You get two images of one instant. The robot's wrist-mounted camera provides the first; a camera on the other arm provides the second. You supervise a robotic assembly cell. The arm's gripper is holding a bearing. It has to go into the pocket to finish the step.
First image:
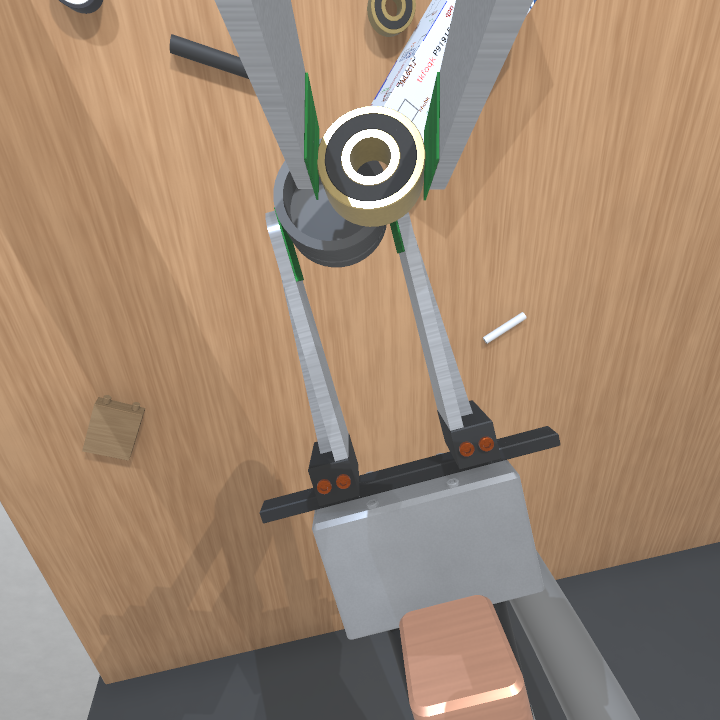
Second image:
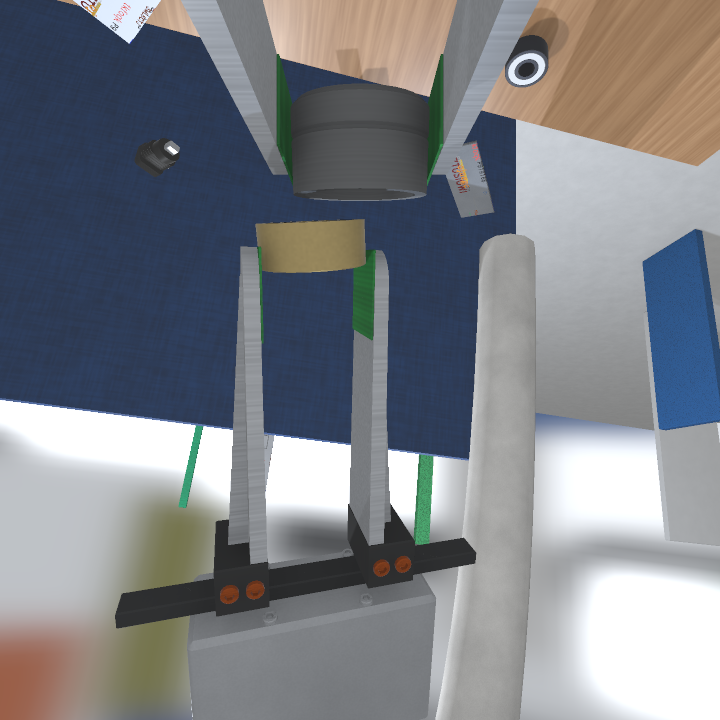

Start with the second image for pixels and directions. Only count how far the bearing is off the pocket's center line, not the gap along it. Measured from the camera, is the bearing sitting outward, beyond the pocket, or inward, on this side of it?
Inward
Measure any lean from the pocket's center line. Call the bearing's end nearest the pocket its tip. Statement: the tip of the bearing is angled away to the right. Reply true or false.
false
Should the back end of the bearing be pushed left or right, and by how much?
Left, 2°
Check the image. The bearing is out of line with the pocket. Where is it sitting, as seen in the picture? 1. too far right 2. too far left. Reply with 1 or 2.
2
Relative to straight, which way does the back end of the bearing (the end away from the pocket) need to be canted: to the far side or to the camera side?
Camera side
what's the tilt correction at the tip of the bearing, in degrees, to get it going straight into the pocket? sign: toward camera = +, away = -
-3°
